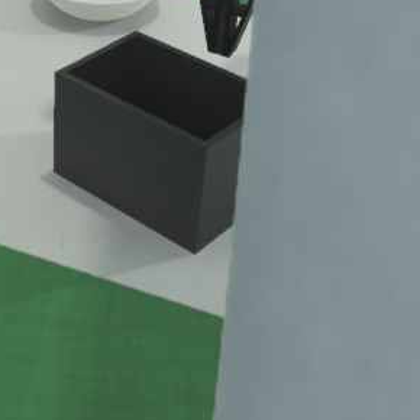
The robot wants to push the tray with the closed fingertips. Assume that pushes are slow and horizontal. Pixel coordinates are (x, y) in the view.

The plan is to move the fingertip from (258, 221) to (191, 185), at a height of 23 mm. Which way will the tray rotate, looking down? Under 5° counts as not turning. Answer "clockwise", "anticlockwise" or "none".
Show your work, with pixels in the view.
In the view, it goes mostly left.
The center of mass is at (163, 143). Projected to the push's height, it's at (162, 147).
The push's line passes below the center of mass.
Pushing left, below the center of mass, turns it clockwise.
Answer: clockwise
